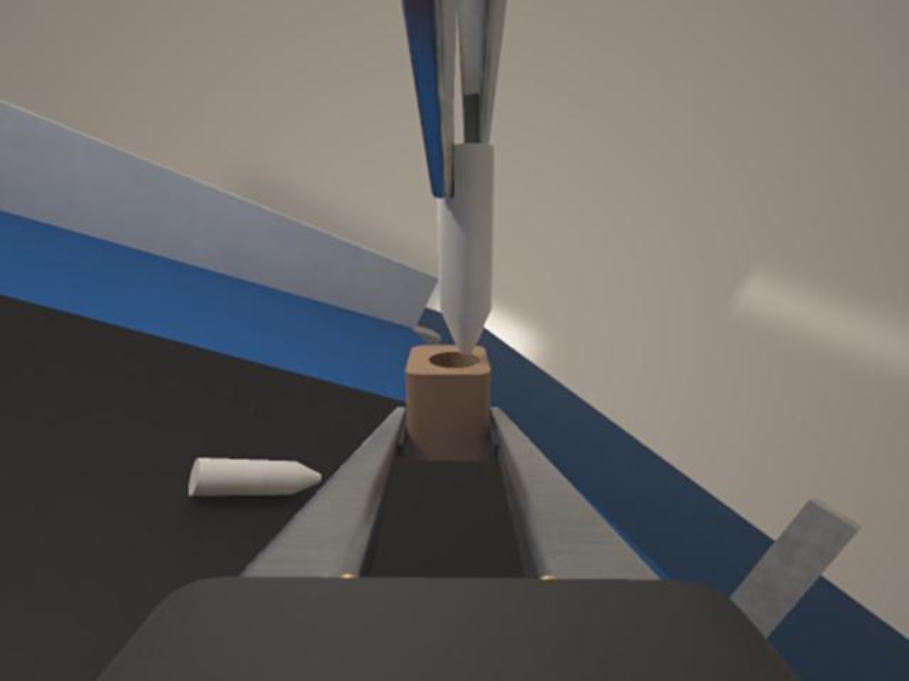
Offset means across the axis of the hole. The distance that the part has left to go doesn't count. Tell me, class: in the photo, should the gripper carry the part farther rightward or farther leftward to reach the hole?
It should carry it farther leftward.
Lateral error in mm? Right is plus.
5 mm
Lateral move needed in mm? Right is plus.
-5 mm
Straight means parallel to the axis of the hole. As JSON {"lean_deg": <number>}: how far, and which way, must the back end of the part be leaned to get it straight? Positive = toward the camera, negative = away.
{"lean_deg": -2}
